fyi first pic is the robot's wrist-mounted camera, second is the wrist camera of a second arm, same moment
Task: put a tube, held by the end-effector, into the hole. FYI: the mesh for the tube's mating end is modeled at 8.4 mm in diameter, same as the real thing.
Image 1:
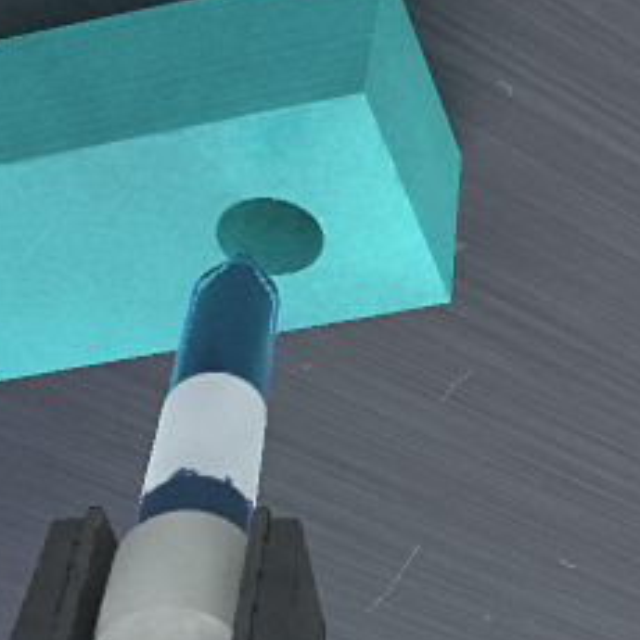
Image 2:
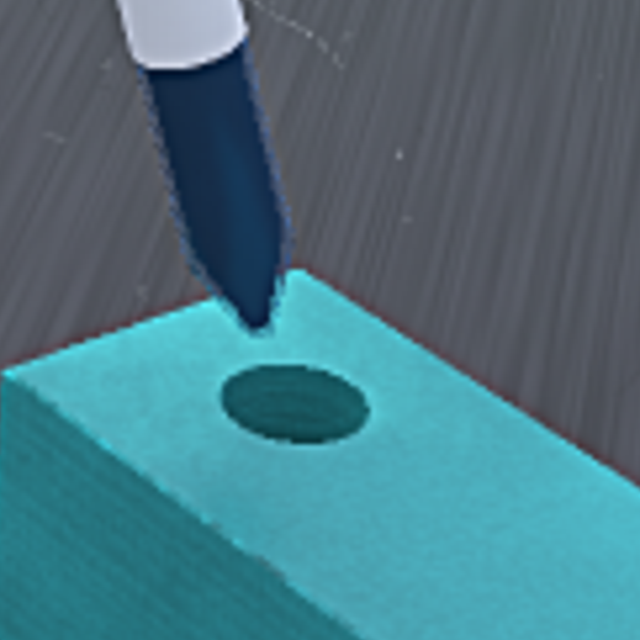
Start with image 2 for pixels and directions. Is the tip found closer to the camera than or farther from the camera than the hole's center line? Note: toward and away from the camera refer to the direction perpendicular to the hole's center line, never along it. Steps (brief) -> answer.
Image 2: tip at (260, 332), hole at (294, 403)
Image 1: tip at (242, 261), hole at (270, 237)
Let g be the gap along the axis, d the offset away from image 2's camera, and s the offset to the right in image 2
s ≈ -3.2 mm
In image 2 it looks 5.0 mm out along the axis: 0.85 g + 0.52 d = 5.0
In image 1 it looks -2.1 mm across the axis (right is positive): 0.97 d - 0.26 s = -2.1
Solving: g = 7.7 mm, d = -3.0 mm
=> closer

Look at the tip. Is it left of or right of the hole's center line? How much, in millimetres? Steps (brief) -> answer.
Tip at (260, 332), hole at (294, 403)
Gap along the axis ≈ 7.8 mm
Pushed straight in, it lands at (250, 418)
Its miss has a component of 41.8 px left
Scale that way ≈ 12.93 px/mm
Offset = 41.8 / 12.93 = 3.2 mm
=> left, 3.2 mm

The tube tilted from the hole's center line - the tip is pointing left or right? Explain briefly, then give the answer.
Tip at (260, 332)
20 mm back along its center line: (204, 105)
If it were straight, that would be at (286, 99)
The difference has a component of 80.5 px left
At about 13.59 px/mm, that's 80.5 / 13.59 = 5.9 mm
Its back end leans asin(5.9 / 20) = 17° that way, so its tip points right
=> right
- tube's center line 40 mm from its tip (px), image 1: (192, 538)
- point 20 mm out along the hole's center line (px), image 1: (235, 386)
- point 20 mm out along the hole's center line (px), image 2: (321, 178)
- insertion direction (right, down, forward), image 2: [-0.06, 0.89, 0.45]
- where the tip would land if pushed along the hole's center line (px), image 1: (255, 207)

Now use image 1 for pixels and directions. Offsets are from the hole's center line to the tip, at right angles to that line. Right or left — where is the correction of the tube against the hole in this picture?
Right
